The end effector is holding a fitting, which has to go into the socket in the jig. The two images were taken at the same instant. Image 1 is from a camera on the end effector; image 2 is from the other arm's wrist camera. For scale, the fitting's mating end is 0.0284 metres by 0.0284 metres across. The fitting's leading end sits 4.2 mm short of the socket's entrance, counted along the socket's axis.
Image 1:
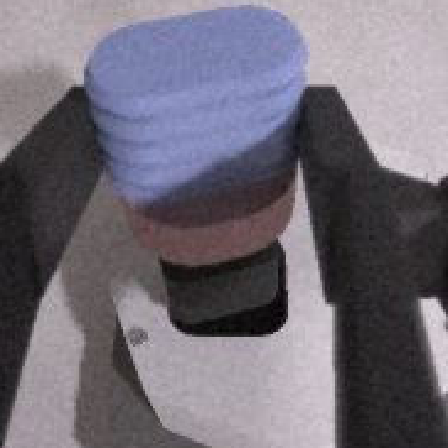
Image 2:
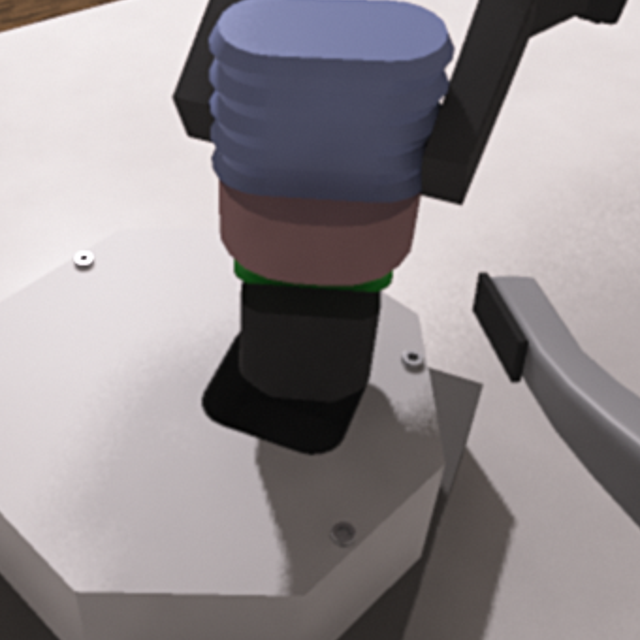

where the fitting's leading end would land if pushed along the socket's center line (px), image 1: [218, 292]
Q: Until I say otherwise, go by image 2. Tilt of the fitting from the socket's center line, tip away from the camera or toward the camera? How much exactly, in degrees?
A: 0°
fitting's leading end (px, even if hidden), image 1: [217, 285]
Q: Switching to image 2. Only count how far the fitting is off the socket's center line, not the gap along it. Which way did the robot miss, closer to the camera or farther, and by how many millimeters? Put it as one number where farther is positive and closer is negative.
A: +2.0 mm
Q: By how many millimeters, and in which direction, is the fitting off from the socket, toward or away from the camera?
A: 2.0 mm away from the camera
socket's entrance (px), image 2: [287, 385]
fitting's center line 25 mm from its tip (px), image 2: [310, 291]
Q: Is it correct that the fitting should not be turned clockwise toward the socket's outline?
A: No
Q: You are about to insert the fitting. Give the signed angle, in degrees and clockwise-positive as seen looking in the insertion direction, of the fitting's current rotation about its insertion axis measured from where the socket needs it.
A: -17°
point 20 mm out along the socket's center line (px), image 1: [225, 248]
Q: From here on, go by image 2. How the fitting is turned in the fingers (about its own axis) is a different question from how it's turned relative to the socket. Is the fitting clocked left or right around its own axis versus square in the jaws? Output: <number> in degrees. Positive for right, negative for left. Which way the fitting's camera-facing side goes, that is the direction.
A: 17
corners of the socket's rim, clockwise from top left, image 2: [248, 319], [374, 358], [330, 460], [195, 413]
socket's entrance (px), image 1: [228, 283]
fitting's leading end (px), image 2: [304, 368]
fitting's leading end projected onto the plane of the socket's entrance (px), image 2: [303, 380]
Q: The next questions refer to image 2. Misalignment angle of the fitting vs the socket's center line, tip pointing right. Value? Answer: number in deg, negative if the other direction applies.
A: 0
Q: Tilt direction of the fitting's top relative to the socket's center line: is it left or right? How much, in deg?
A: 0°
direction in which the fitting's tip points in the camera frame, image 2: [0.03, 0.70, 0.71]
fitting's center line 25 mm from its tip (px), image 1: [212, 239]
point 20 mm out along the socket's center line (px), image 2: [291, 326]
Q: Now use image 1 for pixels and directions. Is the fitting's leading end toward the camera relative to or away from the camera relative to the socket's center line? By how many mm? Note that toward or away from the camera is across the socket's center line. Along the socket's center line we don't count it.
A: toward, 2.7 mm
